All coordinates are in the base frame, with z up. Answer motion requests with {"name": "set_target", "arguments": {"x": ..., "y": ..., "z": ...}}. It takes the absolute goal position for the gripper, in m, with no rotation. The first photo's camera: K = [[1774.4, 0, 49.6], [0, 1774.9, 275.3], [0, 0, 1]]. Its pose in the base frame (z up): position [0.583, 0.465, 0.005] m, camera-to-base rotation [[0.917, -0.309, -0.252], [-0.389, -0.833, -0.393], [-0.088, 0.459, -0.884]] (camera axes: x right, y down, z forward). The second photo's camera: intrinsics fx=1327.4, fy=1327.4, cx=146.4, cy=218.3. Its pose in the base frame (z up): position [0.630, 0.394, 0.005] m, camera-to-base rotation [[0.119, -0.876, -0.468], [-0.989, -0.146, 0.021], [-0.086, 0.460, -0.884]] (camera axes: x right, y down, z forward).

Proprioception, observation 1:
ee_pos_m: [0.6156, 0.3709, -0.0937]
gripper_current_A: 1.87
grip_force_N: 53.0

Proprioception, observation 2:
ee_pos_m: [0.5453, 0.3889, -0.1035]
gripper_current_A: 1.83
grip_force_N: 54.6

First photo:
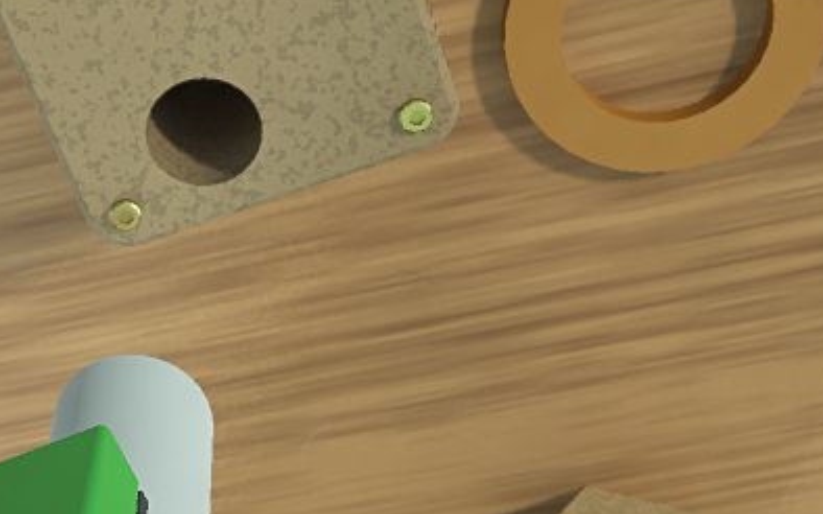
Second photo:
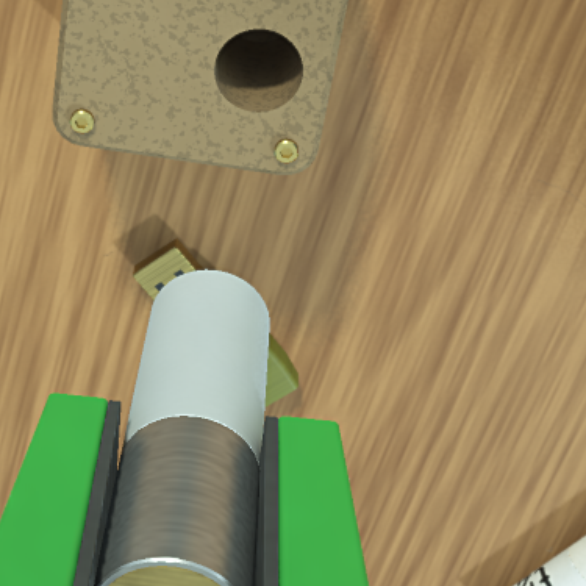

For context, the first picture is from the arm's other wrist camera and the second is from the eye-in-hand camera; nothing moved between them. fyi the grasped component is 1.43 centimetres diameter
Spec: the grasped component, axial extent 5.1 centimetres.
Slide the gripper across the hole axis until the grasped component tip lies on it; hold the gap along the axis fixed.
{"name": "set_target", "arguments": {"x": 0.5495, "y": 0.3846, "z": -0.1035}}
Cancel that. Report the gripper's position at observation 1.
[0.6156, 0.3709, -0.0937]
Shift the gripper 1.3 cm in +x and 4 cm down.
{"name": "set_target", "arguments": {"x": 0.5583, "y": 0.3889, "z": -0.1435}}
